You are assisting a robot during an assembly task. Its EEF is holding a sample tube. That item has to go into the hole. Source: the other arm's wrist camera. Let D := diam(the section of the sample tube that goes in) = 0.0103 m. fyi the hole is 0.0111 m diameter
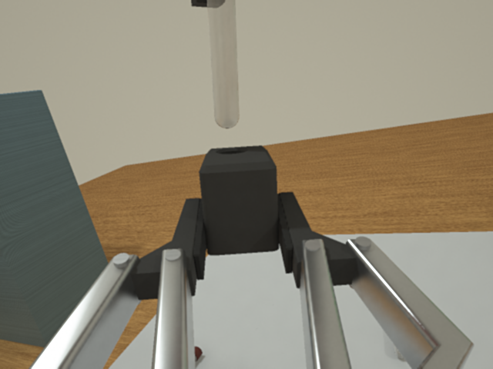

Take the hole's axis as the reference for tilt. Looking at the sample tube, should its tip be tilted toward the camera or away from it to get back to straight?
toward

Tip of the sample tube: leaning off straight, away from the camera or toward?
Away

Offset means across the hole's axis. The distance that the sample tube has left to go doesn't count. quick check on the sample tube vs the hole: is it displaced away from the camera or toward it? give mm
away from the camera, 6.9 mm

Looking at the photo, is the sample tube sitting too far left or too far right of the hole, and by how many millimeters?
Too far left, 1.2 mm
